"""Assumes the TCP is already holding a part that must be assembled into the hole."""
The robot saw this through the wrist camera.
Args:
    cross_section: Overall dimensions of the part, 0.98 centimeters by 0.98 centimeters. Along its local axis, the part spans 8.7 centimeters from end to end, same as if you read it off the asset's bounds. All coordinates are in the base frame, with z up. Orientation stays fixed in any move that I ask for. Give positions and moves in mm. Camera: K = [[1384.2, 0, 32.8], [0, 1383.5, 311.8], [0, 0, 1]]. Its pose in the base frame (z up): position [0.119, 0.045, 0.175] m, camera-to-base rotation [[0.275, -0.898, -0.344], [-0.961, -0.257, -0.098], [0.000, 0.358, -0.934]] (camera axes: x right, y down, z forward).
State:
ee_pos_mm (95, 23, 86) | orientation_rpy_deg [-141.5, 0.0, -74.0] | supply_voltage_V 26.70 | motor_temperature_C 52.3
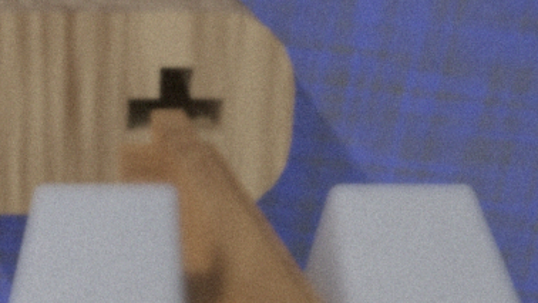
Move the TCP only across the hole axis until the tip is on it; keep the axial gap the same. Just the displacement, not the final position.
(3, -1, 0)
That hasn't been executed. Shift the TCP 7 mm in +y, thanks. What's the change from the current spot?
(0, 7, 0)
